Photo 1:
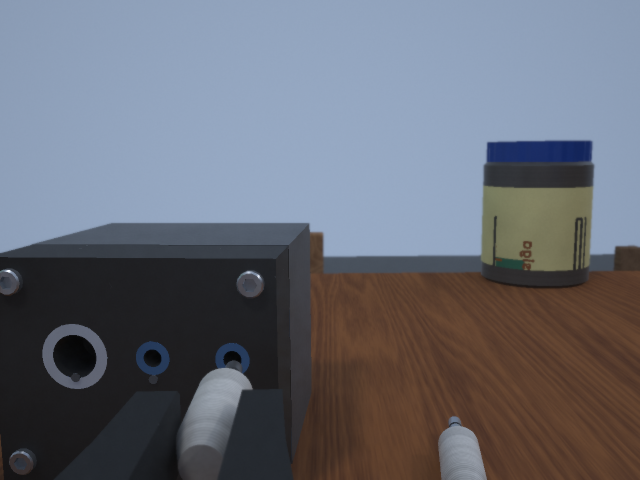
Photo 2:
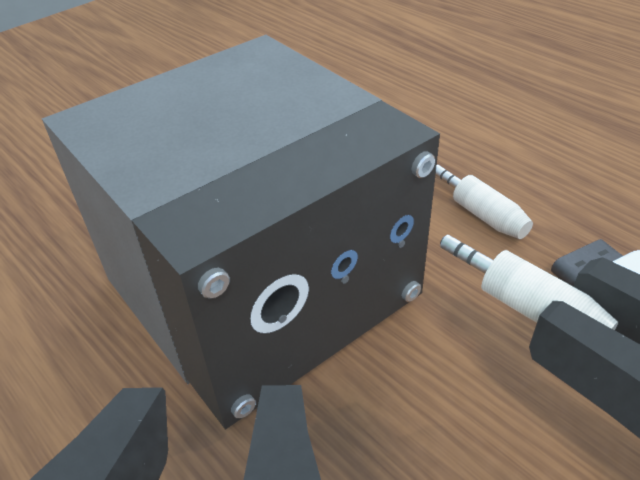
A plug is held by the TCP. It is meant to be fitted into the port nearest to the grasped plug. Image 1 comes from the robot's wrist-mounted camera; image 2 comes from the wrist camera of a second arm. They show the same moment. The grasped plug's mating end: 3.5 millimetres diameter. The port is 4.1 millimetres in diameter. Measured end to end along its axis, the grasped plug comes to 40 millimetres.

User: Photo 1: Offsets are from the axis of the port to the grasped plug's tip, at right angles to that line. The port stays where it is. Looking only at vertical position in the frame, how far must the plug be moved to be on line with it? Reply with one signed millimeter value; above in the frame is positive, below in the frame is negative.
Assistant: -2 mm
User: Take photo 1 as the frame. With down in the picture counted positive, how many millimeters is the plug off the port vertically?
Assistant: -2 mm
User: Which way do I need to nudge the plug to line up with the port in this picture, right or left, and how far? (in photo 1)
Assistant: Left, 3 mm
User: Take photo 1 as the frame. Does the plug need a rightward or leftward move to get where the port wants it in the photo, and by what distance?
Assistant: Leftward, 3 mm
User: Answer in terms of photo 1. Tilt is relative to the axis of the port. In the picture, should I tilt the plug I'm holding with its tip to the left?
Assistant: No
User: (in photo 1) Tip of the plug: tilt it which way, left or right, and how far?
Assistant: 6.3° to the right
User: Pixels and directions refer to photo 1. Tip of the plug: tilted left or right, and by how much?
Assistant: Left by 6.3°
